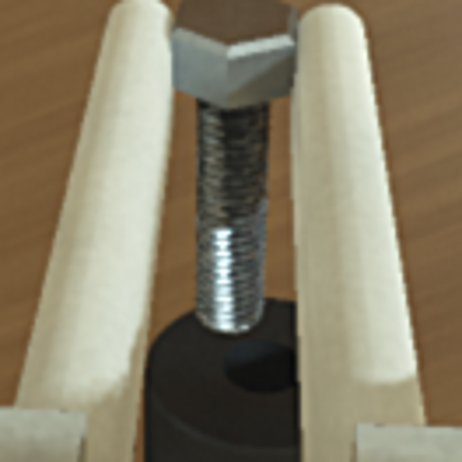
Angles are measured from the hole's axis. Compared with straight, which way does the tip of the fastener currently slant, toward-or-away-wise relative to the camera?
Away from the camera
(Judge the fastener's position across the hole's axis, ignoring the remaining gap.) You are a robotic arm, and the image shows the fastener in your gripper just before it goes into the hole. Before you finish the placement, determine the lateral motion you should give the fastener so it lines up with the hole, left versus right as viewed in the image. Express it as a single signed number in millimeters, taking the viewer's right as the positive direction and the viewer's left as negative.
+3.2 mm
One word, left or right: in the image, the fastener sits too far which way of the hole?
left
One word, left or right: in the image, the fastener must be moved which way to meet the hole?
right
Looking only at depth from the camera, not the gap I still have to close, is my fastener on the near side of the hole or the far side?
It's on the near side.
